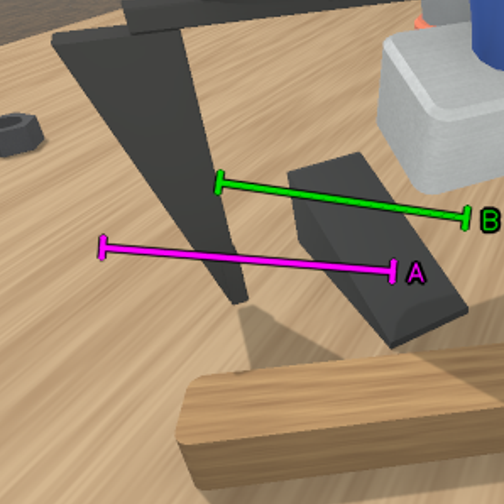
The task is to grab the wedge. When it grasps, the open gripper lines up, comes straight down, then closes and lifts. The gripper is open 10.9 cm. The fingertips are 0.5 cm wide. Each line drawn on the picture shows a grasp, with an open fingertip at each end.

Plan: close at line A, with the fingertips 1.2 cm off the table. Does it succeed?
No
